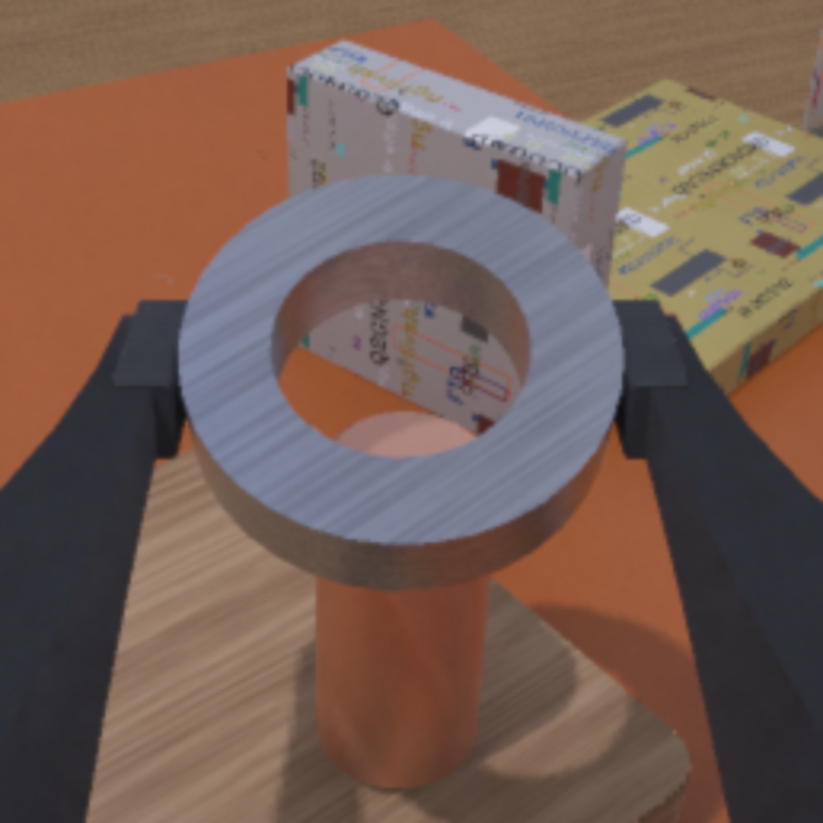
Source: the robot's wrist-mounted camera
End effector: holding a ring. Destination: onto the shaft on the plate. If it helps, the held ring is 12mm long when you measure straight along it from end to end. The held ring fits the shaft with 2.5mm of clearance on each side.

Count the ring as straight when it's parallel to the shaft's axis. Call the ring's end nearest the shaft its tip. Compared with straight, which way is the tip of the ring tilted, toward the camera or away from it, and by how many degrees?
Away from the camera, 20°

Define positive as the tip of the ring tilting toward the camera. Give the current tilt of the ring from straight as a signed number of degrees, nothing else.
-20

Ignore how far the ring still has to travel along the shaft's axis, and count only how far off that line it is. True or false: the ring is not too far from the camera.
True

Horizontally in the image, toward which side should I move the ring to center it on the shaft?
The right.

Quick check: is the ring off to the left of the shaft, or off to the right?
It's off to the left.
